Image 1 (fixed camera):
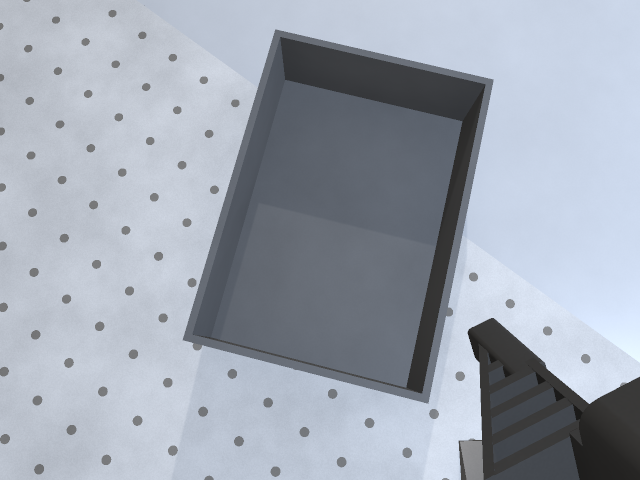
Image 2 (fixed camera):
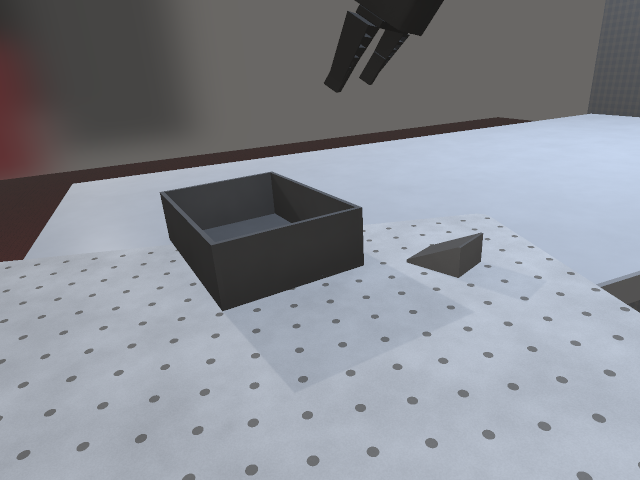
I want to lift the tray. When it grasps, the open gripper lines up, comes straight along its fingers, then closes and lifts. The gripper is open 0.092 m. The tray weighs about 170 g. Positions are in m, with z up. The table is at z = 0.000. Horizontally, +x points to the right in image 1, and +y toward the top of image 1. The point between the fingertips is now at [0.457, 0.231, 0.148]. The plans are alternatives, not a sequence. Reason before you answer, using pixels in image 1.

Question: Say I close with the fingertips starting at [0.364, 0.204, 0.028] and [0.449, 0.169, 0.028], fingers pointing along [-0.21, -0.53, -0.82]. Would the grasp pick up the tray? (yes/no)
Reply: Open fingertips: [337, 354] and [494, 418]
Their height above the table: 0.028 m
Way in: clear.
The fingers overlap it by 0.033 m from their tips.
Width at the pads: 0.006 m
Once gripped, the pads press on it head-on.
Weight: about 170 g
Center of mass: [343, 218]
The pads can hold that.
Answer: yes

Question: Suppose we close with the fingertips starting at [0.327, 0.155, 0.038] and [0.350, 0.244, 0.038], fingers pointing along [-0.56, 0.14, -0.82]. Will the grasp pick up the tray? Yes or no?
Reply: Open fingertips: [268, 450] and [313, 280]
Their height above the table: 0.038 m
Way in: clear.
The fingers overlap it by 0.022 m from their tips.
Width at the pads: 0.003 m
Once gripped, the pads press on it head-on.
Weight: about 170 g
Center of mass: [343, 218]
The pads can hold that.
Answer: Yes
